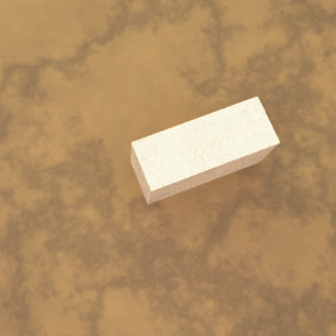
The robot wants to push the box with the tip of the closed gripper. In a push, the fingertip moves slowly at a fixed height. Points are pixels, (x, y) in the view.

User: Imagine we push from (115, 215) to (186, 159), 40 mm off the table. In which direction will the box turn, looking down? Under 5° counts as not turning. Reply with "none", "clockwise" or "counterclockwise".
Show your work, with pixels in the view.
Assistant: In the view, it goes mostly right.
The center of mass is at (200, 153). Projected to the push's height, it's at (203, 145).
The push's line passes through the center of mass.
Pushing right, through the center of mass, slides it with almost no turn.
Answer: none
